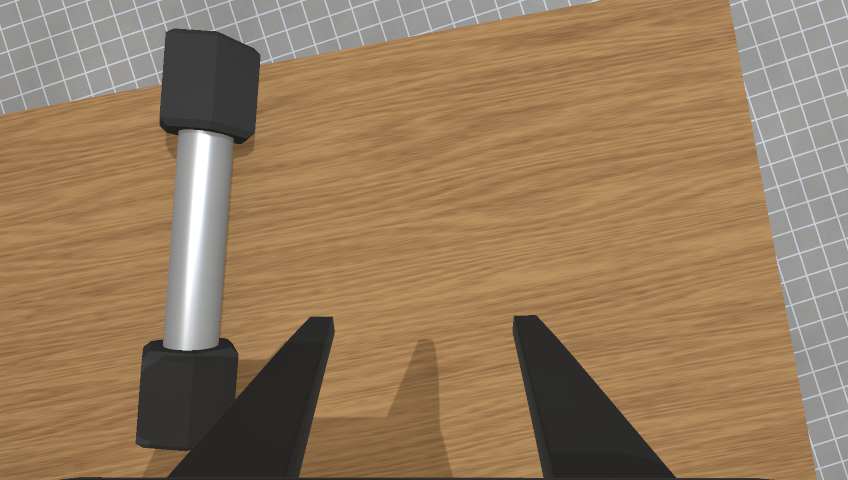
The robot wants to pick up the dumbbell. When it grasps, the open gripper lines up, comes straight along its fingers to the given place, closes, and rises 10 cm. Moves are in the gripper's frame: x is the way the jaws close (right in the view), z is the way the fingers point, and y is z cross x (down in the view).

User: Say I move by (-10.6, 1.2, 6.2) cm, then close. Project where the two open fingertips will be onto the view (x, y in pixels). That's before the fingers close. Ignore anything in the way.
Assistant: (129, 256) and (255, 255)

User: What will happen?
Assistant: It slips out of the fingers as they lift.

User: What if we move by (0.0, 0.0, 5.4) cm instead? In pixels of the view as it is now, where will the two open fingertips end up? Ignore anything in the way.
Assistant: (356, 240) and (493, 239)

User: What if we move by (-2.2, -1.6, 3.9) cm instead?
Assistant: (290, 225) and (443, 223)

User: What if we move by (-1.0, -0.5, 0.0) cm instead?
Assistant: (300, 312) and (481, 311)

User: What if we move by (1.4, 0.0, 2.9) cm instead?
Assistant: (383, 274) and (538, 273)
